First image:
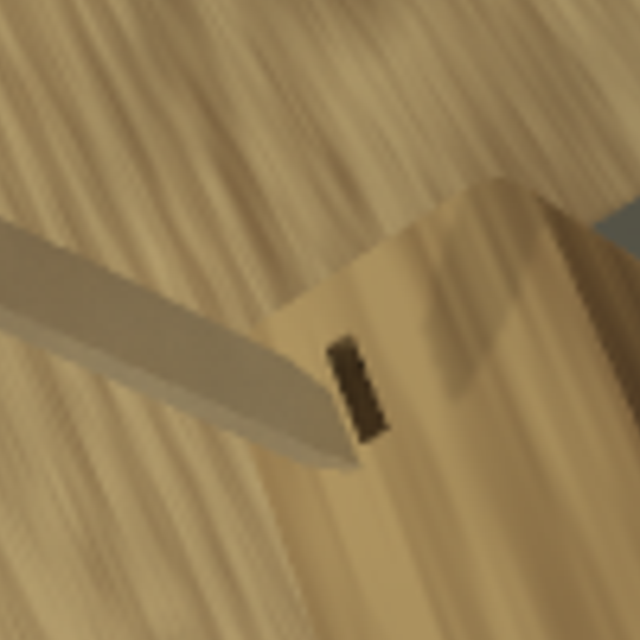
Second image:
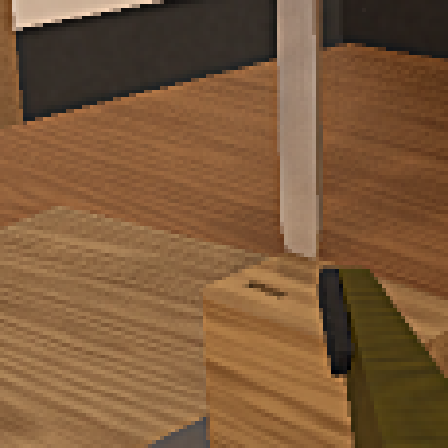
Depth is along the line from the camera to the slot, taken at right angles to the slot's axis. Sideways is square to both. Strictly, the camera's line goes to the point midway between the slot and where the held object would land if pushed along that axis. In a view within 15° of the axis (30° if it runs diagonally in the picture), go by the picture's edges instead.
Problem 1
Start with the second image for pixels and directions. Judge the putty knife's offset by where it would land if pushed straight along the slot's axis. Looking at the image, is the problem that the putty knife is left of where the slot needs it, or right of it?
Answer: It's right of it.
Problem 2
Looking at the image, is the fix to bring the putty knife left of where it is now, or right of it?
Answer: The fix is to bring it left.
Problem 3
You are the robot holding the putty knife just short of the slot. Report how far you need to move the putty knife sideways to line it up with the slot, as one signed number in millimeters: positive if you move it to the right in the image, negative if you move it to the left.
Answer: -9.0 mm
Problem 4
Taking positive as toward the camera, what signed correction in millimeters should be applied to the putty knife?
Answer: -5.7 mm
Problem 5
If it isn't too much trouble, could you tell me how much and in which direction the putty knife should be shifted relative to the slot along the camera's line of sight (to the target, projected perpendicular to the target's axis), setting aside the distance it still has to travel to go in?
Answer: 5.7 mm away from the camera
